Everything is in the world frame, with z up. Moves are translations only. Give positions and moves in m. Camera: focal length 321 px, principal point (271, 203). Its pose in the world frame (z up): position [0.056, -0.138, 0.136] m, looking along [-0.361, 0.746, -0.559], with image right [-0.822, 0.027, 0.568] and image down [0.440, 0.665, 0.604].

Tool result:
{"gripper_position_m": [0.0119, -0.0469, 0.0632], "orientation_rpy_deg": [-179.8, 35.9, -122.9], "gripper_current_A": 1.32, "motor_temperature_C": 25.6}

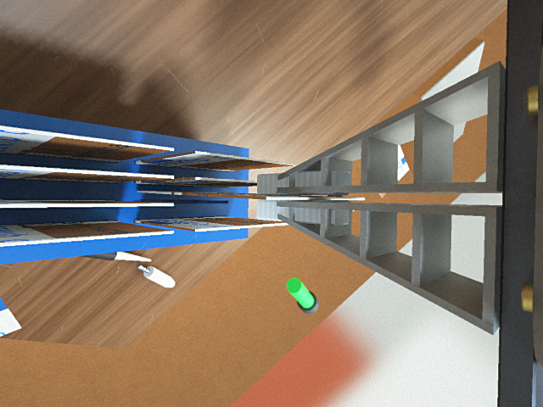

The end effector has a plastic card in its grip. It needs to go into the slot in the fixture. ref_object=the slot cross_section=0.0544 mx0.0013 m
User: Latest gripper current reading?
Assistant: 1.32 A
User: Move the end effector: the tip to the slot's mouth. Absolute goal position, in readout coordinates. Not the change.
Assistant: [0.0147, -0.0431, 0.0650]
